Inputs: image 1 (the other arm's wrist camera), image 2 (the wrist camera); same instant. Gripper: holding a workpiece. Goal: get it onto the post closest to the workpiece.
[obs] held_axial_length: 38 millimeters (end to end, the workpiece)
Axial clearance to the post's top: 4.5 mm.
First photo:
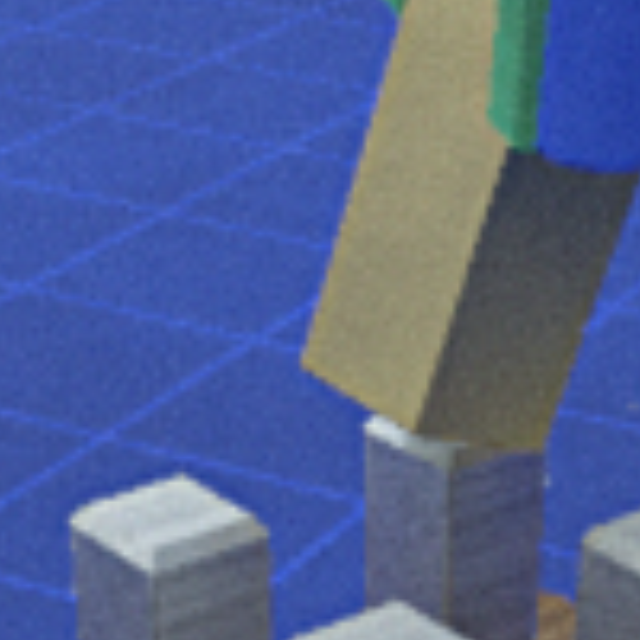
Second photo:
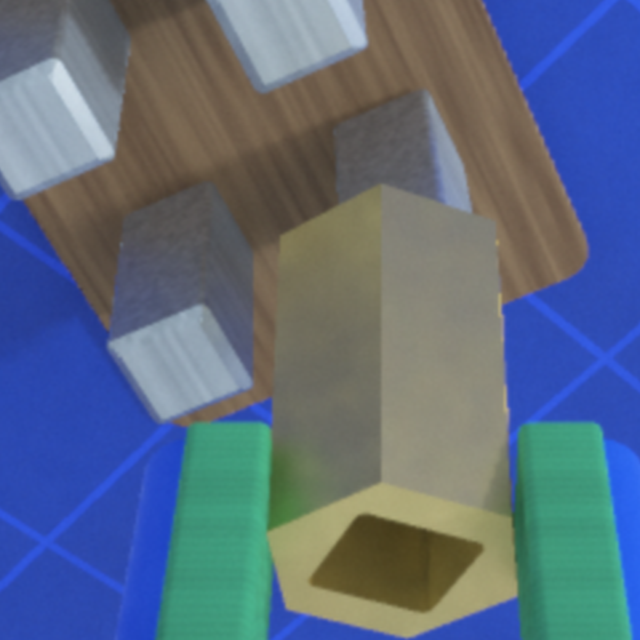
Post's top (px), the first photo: (457, 418)
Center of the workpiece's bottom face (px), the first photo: (429, 387)
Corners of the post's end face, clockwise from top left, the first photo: (377, 413), (462, 387), (537, 424), (452, 452)
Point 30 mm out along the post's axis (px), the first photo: (469, 86)
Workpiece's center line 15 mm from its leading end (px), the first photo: (480, 229)
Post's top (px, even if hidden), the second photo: (415, 276)
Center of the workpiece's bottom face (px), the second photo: (393, 269)
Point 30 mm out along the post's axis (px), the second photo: (436, 436)
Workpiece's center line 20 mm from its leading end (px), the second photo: (394, 414)
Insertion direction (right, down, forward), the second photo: [-0.06, -0.58, 0.81]
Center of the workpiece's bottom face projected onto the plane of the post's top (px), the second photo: (390, 248)
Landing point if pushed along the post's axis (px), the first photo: (427, 434)

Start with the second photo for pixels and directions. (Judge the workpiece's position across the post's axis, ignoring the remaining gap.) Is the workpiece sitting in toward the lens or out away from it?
in

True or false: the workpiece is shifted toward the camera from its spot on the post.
True

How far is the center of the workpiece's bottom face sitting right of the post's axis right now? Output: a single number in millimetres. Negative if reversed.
-2.3

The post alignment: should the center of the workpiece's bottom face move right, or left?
Right

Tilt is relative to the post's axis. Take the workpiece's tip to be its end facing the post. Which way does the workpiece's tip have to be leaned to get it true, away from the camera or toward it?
Away

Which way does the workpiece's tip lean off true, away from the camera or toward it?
Toward

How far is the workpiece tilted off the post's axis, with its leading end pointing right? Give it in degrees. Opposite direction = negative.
+5

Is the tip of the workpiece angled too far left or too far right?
Too far right

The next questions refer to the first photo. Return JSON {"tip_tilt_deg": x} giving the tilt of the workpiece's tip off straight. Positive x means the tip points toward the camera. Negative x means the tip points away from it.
{"tip_tilt_deg": 2}

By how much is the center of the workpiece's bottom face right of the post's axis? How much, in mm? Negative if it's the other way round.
-2.7

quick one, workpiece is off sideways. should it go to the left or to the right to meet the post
to the right
